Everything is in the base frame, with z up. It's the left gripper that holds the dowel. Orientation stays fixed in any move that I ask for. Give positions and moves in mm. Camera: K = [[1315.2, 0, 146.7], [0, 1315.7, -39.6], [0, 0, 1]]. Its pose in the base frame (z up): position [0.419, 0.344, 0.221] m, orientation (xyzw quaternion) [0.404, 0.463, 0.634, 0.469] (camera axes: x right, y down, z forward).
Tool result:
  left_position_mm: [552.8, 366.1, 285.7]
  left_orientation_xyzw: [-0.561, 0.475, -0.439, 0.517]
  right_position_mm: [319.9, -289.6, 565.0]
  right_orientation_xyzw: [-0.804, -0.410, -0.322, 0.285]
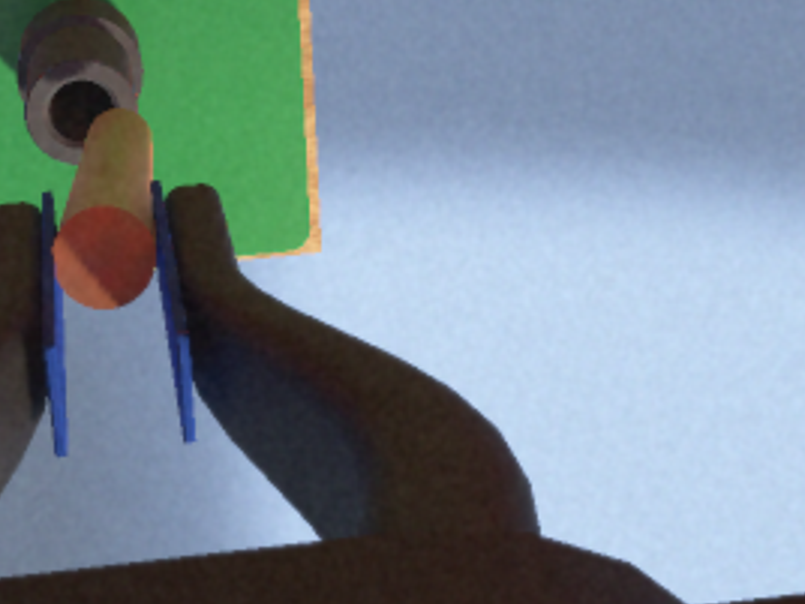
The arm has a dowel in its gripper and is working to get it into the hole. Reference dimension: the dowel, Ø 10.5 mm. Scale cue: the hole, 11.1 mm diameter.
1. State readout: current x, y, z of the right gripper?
[319.9, -289.6, 565.0]

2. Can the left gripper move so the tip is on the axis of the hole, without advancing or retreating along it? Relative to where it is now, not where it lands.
[1.1, -5.9, -1.2]

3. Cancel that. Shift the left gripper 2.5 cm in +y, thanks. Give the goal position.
[552.8, 391.1, 285.7]
